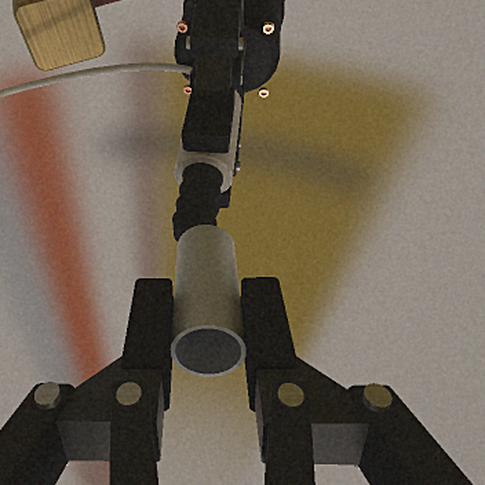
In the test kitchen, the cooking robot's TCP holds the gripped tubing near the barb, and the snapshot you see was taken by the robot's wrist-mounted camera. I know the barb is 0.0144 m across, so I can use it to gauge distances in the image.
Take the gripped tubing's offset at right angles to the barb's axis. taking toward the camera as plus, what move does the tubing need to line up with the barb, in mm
-2.3 mm
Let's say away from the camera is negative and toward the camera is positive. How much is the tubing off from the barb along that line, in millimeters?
+2.3 mm
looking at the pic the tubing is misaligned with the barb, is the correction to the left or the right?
to the left
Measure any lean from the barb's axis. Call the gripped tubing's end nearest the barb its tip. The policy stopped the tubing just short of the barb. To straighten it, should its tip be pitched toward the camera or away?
Its tip should be pitched toward the camera.
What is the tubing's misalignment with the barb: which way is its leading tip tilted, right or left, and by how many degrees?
Left, 6 degrees
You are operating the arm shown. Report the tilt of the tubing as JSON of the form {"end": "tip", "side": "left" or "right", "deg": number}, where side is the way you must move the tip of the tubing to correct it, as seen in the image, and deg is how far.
{"end": "tip", "side": "right", "deg": 6}
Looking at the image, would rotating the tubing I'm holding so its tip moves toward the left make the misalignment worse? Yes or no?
Yes
